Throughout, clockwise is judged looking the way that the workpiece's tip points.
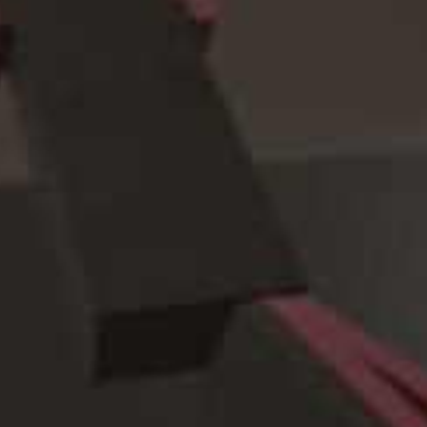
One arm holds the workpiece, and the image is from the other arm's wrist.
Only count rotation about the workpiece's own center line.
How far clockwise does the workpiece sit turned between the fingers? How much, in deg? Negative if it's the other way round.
12
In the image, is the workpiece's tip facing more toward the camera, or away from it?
Toward
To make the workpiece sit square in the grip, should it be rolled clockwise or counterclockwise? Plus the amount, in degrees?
Counterclockwise, 12°
